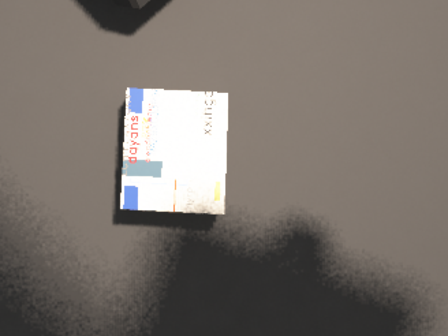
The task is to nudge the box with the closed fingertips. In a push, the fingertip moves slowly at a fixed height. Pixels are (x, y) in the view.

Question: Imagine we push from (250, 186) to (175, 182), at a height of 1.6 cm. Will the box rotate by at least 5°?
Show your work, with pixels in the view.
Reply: In the view, it goes mostly left.
The center of mass is at (173, 152).
The push's line passes below the center of mass.
Pushing left, below the center of mass, turns it clockwise.
Answer: Yes.
